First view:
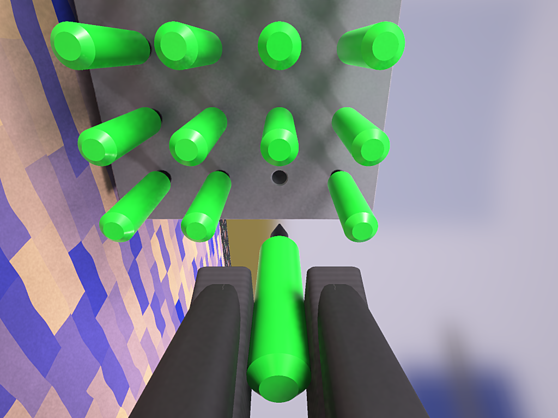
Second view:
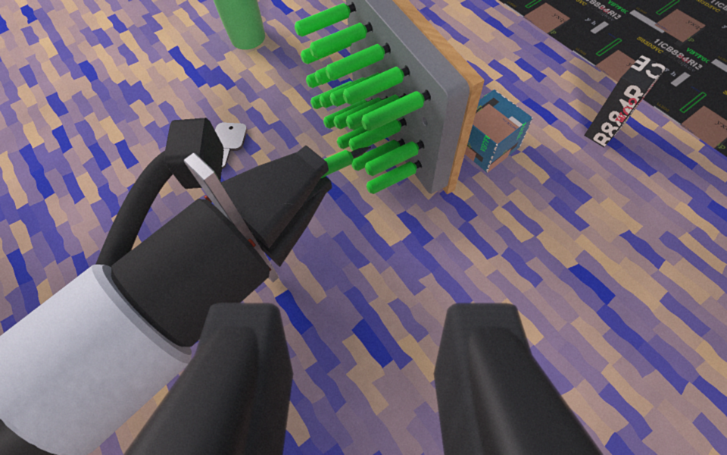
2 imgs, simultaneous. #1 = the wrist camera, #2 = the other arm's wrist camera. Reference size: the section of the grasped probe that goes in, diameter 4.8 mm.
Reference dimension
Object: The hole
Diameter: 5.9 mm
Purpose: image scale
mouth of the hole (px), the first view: (279, 177)
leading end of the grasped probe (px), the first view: (279, 224)
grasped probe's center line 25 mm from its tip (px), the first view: (279, 276)
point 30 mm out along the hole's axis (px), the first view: (279, 211)
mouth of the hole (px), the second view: (424, 121)
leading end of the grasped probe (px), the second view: (370, 146)
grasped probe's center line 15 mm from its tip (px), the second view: (349, 156)
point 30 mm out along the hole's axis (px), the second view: (383, 141)
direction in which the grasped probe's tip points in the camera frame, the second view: [0.89, -0.43, 0.17]
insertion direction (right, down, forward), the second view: [0.88, -0.45, 0.18]
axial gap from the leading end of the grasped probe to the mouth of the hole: 39 mm
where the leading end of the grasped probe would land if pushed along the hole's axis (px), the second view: (424, 121)
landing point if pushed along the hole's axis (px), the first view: (279, 177)
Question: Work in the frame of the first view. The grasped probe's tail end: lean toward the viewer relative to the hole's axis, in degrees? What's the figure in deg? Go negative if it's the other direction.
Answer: 2
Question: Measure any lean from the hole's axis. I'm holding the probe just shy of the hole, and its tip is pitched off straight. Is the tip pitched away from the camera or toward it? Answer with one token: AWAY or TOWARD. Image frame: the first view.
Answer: AWAY
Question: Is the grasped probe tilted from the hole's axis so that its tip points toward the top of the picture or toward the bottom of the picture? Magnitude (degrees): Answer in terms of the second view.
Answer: 1° down
